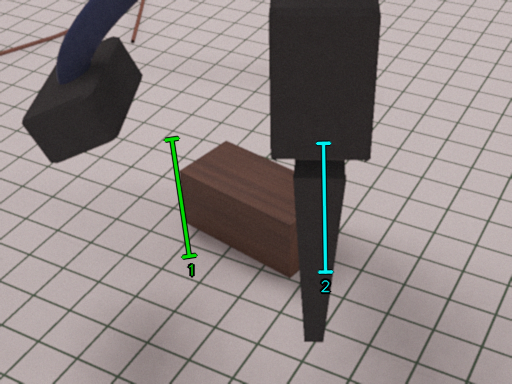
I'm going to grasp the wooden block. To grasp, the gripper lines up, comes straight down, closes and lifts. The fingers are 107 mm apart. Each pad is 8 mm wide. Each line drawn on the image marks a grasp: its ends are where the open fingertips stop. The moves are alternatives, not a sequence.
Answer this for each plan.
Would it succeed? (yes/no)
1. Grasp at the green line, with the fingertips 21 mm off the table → no
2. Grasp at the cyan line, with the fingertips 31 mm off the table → no
